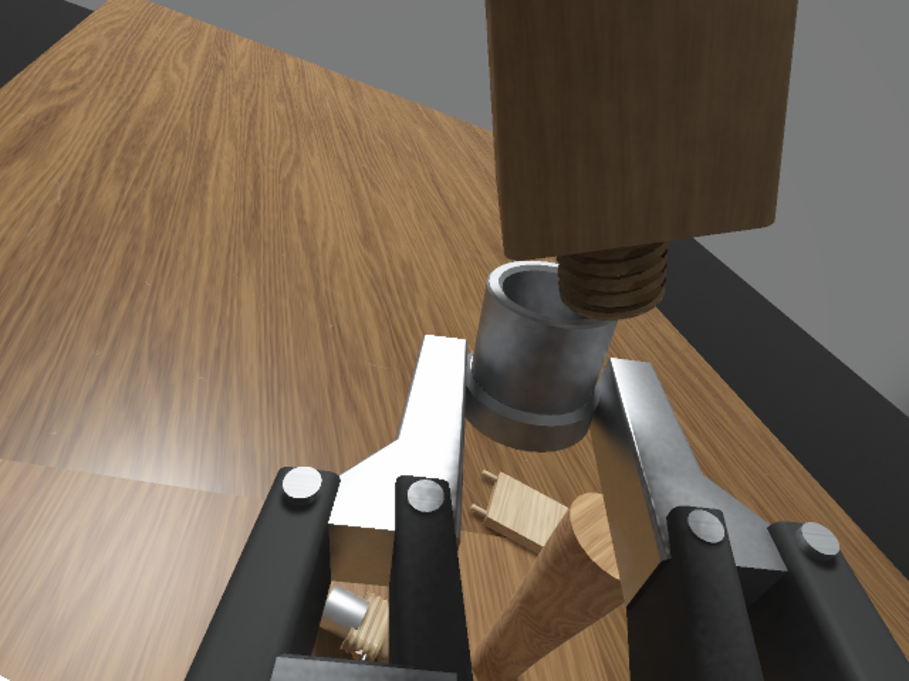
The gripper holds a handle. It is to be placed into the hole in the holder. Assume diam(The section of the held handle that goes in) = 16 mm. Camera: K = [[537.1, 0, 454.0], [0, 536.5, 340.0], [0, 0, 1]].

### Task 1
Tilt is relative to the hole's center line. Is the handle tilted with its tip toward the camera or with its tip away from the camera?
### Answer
It's tilted 10° with its tip away from the camera.
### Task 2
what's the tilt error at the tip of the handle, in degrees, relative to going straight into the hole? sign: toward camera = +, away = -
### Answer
-10°
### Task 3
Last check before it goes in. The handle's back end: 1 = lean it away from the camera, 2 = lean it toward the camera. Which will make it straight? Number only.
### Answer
1
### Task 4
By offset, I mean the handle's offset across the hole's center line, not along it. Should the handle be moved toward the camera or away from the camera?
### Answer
away from the camera
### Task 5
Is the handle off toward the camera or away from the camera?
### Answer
toward the camera
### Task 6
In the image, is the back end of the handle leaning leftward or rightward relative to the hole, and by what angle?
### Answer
Leftward, 15°
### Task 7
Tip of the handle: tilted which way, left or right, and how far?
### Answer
15° to the right
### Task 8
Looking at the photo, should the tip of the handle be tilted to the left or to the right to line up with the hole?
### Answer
To the left.
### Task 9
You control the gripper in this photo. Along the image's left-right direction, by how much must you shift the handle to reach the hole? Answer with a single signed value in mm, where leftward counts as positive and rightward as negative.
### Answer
+9 mm
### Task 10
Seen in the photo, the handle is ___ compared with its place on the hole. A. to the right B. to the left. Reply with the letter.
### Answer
A
